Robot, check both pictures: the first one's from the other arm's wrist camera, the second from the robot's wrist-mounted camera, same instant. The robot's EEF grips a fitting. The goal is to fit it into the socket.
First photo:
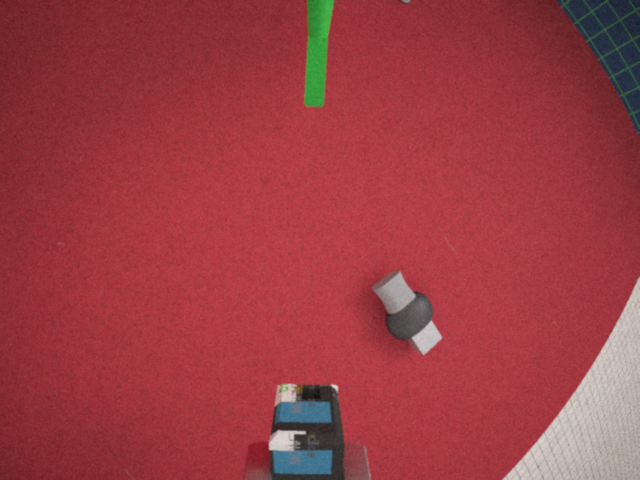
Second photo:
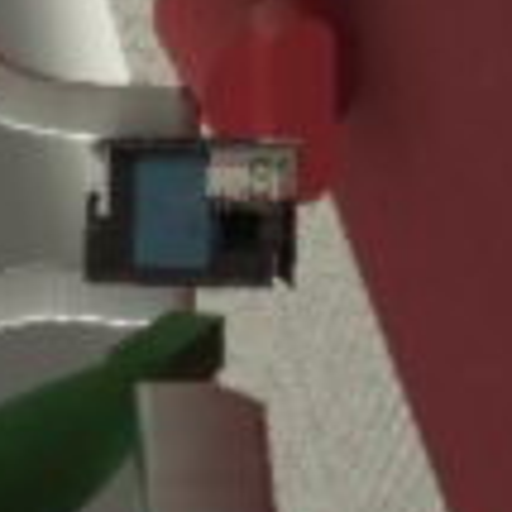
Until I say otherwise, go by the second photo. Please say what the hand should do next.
Tilt the fitting's tail end 11° right, pivoting on its tip. Move the fitting 0.7 mm down in the image. Then guide it straight in.
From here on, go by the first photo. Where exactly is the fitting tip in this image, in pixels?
(313, 106)
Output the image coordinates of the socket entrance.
(311, 393)
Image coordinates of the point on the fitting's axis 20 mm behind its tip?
(318, 23)
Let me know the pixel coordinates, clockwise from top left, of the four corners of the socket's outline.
(302, 388), (320, 388), (320, 398), (301, 398)
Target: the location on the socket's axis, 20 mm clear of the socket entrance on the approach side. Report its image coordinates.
(312, 327)
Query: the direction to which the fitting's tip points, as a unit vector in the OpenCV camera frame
[-0.06, 0.93, 0.35]
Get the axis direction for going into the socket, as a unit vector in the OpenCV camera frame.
[-0.02, 0.98, 0.17]
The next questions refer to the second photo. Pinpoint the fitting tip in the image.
(198, 337)
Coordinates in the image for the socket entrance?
(240, 230)
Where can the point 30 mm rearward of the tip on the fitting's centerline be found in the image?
(65, 436)
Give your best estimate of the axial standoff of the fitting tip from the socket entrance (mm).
72.8 mm
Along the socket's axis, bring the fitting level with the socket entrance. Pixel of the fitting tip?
(241, 225)
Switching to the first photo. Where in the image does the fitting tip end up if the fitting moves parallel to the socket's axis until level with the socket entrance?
(308, 393)
